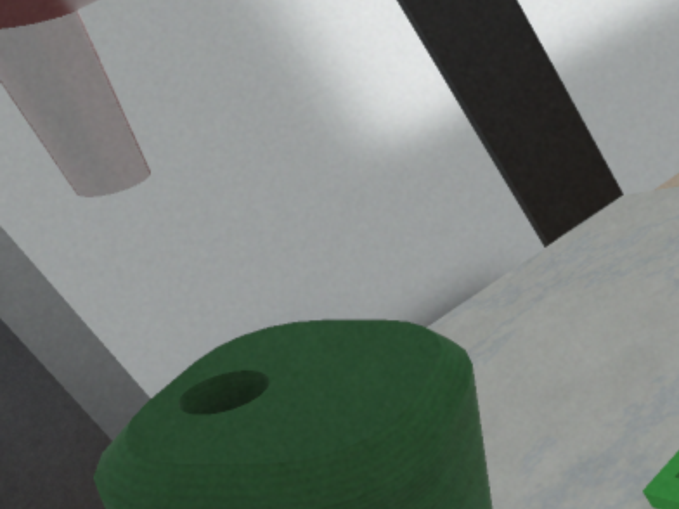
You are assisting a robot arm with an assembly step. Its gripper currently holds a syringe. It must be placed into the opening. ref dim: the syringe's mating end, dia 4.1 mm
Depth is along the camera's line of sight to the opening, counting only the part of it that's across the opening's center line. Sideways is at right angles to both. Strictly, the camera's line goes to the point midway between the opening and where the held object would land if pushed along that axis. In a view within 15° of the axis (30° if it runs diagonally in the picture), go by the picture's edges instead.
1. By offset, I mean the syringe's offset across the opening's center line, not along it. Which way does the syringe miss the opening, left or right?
left
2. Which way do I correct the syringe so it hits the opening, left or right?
right
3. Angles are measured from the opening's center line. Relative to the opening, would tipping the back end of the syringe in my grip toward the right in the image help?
Yes
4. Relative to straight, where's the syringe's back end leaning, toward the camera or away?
It's leaning toward the camera.
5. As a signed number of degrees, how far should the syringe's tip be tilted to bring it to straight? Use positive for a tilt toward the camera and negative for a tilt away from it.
+6.7°
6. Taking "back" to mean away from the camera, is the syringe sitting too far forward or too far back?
too far forward
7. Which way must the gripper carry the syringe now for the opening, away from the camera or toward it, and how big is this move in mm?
Away from the camera, 2.3 mm.
